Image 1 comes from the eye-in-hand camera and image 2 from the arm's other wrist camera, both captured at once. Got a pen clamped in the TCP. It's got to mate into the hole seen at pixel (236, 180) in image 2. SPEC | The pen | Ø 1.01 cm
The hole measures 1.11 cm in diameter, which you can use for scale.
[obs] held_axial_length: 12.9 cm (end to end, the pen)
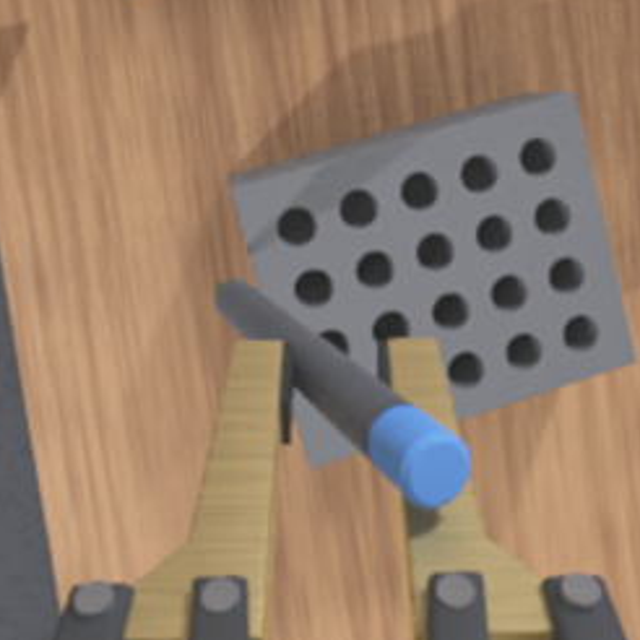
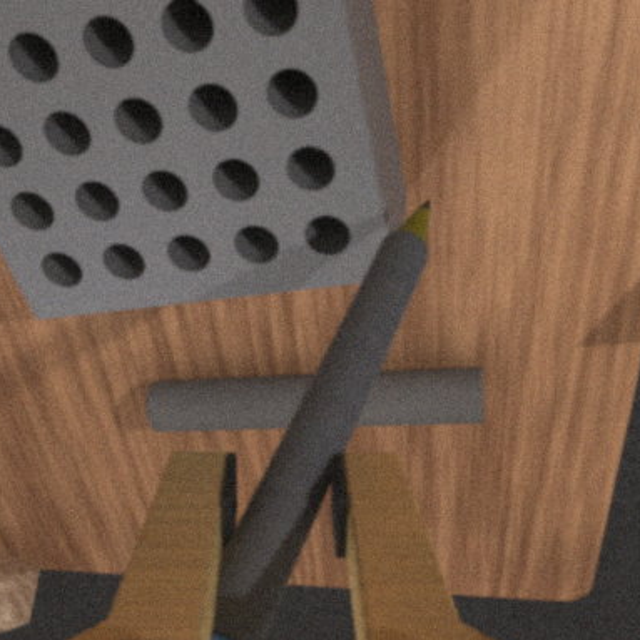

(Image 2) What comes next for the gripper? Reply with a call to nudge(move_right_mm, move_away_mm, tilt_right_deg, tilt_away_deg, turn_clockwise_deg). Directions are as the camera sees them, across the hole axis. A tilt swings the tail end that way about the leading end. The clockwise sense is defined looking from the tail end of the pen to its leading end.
nudge(-43.2, 7.3, 12, -2, 0)
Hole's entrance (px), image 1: [375, 270]
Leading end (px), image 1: [216, 283]
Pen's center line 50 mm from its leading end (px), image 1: [268, 328]
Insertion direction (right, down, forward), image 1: [-0.16, -0.07, 0.99]
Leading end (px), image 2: [428, 201]
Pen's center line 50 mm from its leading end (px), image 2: [362, 340]
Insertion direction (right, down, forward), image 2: [0.15, -0.69, 0.70]
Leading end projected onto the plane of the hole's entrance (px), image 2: [428, 192]
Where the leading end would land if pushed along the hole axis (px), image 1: [215, 280]
